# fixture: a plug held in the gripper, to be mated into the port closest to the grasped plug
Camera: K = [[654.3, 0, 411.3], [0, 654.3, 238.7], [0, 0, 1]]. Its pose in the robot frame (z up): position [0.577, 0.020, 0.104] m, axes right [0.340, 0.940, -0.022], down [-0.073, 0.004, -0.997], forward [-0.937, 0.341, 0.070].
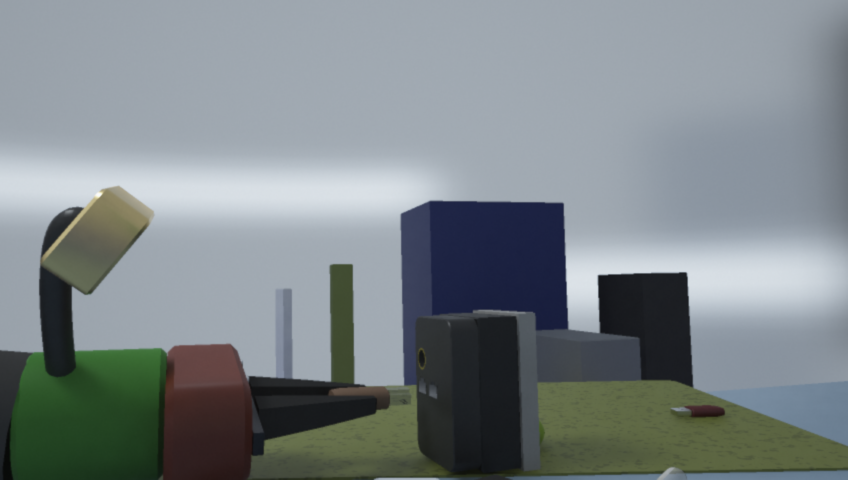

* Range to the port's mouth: 42.9 cm
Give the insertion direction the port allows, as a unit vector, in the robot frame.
[0.00, 1.00, 0.00]
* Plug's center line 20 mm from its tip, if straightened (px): (377, 398)
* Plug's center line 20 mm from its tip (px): (378, 398)
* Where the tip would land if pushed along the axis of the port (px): (422, 395)
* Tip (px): (407, 396)
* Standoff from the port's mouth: 10.1 mm
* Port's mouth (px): (422, 387)
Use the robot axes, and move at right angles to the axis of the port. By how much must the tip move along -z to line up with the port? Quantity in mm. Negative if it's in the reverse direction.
-5.0
